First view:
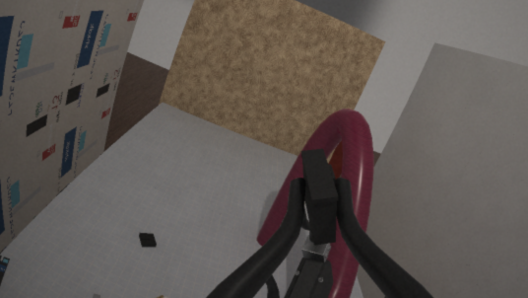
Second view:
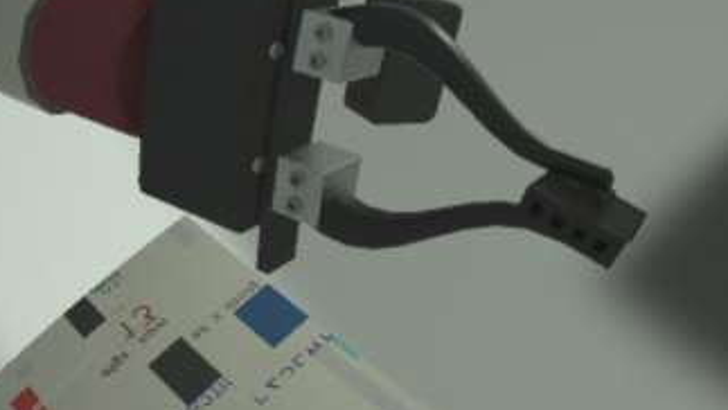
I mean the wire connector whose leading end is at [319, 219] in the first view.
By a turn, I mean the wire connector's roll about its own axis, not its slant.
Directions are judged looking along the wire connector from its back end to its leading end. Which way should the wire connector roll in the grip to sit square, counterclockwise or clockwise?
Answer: Clockwise
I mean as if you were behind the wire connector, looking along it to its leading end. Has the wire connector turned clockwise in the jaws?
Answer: No
